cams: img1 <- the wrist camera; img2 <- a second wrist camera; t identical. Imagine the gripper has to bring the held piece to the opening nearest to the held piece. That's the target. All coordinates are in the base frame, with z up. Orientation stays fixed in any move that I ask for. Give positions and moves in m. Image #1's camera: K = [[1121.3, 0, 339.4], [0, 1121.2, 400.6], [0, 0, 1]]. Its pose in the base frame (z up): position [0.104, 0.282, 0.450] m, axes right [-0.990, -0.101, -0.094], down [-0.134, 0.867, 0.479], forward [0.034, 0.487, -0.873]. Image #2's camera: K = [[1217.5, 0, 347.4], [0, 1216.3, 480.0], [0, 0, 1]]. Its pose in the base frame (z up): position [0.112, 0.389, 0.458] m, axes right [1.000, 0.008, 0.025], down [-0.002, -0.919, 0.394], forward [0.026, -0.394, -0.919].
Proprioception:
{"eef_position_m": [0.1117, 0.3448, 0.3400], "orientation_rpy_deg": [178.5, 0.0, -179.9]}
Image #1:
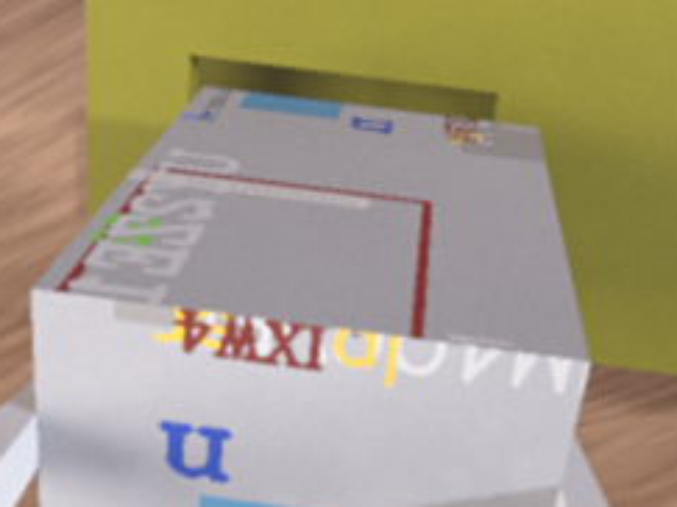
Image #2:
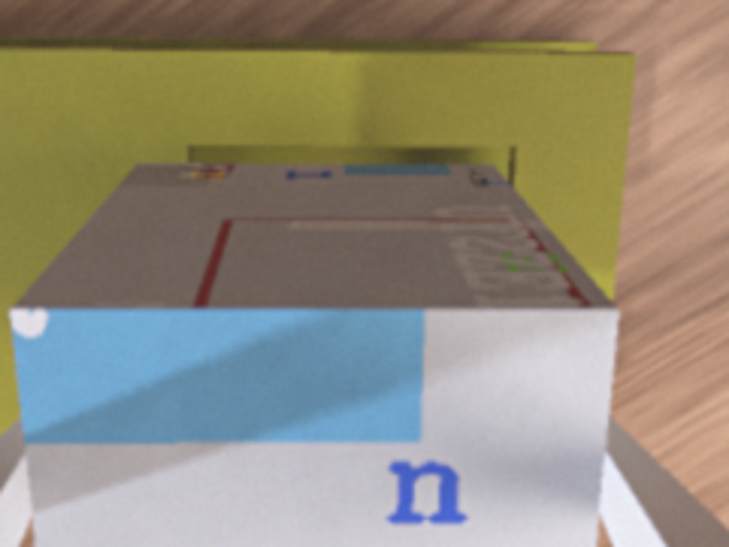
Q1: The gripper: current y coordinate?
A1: 0.3448 m
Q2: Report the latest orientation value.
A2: [178.5, 0.0, -179.9]
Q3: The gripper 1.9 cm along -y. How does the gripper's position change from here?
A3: [0.0000, -0.0190, 0.0000]
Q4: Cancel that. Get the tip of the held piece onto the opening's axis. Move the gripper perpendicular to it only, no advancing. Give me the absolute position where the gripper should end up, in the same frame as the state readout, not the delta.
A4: [0.1176, 0.3446, 0.3400]
